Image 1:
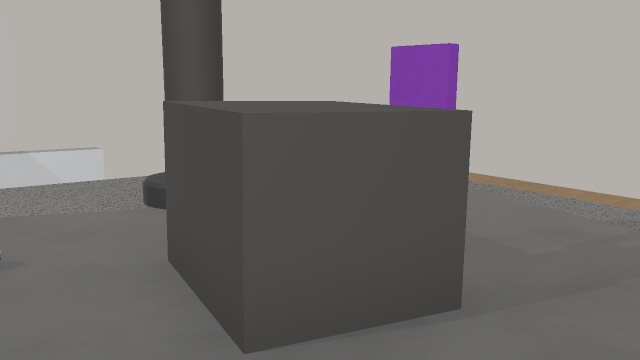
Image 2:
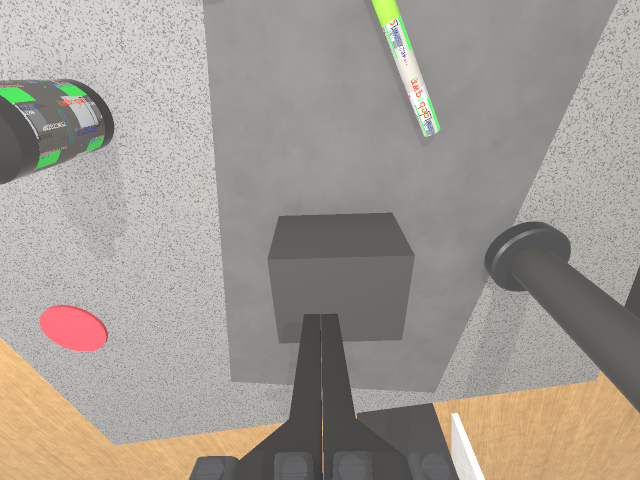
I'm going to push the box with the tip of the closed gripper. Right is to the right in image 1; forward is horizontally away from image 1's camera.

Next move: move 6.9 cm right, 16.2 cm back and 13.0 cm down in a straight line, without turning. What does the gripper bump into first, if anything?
Nothing
